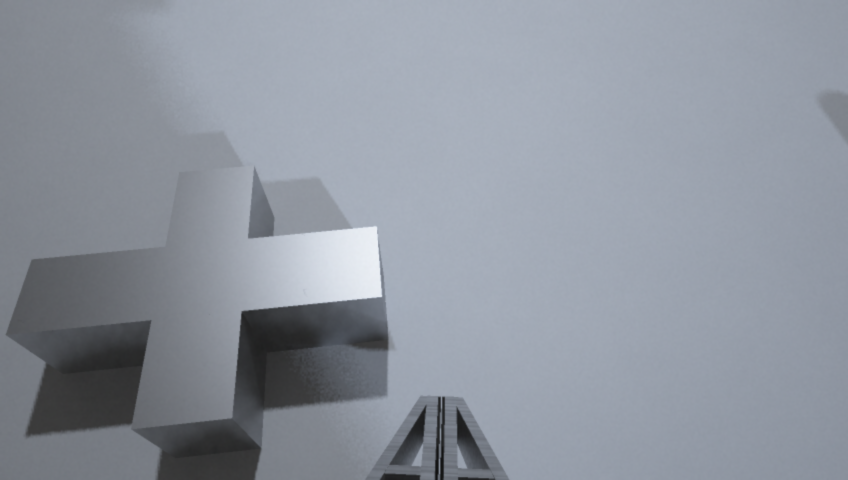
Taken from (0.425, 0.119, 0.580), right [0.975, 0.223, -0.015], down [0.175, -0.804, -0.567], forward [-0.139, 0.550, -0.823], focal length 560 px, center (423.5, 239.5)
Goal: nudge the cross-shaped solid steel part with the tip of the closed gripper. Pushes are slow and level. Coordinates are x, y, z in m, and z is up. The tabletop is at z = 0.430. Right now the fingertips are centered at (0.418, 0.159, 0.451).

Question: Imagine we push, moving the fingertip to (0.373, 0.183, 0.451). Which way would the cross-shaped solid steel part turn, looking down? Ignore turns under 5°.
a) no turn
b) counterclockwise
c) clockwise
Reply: b

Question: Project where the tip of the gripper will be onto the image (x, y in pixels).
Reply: (293, 288)

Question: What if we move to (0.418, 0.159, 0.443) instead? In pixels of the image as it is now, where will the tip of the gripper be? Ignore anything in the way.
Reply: (440, 423)

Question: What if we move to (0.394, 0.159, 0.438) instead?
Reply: (348, 407)
